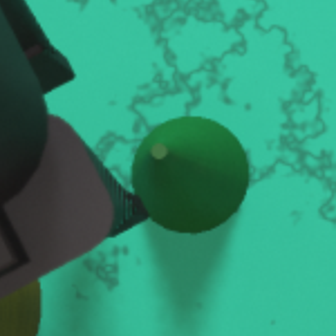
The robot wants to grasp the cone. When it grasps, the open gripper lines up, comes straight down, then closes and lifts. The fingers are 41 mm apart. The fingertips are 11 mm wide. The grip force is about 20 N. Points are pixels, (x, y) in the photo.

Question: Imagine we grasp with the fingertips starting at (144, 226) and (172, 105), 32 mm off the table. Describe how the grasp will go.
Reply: It's held firmly, and lifts cleanly.
